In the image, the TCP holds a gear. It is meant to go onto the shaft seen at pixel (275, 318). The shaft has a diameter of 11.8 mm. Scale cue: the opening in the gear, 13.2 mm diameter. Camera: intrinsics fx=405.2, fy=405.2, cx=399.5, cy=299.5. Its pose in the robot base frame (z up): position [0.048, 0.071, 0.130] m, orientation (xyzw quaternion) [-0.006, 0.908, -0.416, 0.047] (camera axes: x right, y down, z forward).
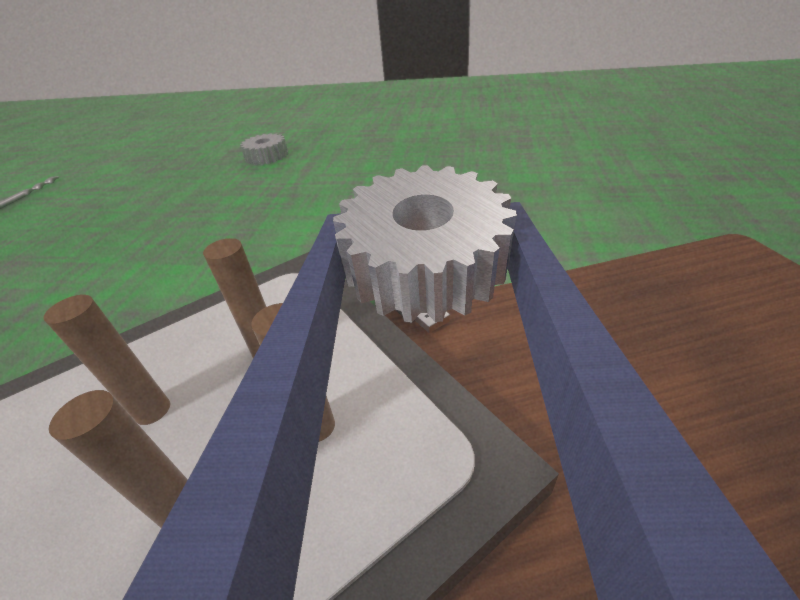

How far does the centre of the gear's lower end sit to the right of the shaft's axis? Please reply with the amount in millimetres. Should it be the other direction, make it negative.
38.4

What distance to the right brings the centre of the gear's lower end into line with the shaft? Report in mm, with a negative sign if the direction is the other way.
-38.4

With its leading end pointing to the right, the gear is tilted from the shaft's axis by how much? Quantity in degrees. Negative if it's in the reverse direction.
1.4

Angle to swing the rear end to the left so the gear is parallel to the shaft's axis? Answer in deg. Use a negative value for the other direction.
-1.4

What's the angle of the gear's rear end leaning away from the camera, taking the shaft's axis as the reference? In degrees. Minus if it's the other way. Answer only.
-6.1

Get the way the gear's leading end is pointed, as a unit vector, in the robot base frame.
[0.01, -0.11, -0.99]

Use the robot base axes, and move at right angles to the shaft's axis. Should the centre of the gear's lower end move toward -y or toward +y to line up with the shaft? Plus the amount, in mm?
+y, 8.4 mm

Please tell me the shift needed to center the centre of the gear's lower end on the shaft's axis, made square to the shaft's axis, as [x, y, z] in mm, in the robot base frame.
[37.5, 8.4, 0.0]

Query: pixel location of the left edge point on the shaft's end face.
(251, 323)

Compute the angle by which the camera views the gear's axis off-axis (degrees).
48.5°

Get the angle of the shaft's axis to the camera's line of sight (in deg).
50.9°

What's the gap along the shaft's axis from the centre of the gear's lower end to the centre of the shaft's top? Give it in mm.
10.0 mm

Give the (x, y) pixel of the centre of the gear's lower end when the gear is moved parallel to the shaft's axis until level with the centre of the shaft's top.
(426, 292)
